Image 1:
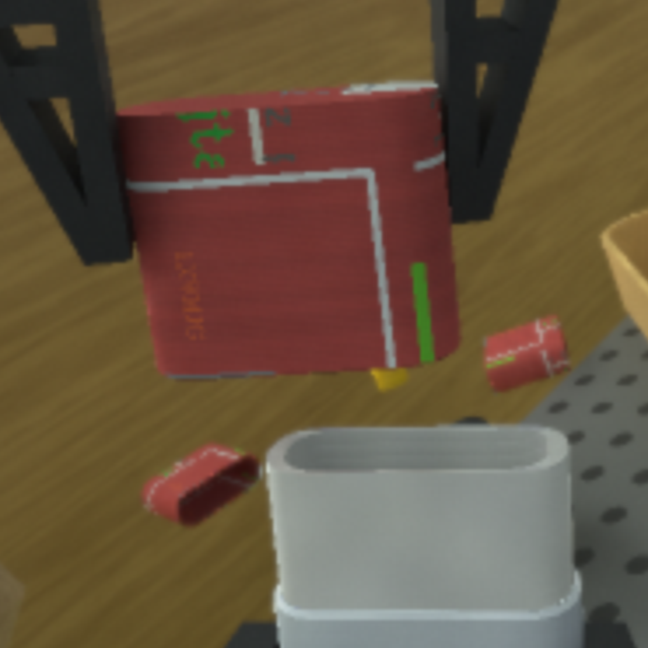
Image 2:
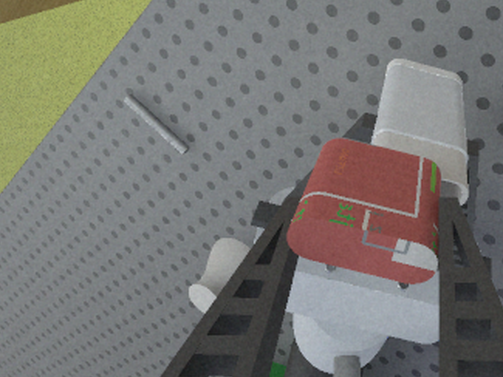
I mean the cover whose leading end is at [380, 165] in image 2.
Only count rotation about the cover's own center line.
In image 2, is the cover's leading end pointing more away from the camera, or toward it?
Away
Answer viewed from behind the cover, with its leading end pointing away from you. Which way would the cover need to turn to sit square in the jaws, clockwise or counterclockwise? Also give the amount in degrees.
16° counterclockwise
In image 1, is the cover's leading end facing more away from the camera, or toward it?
Away
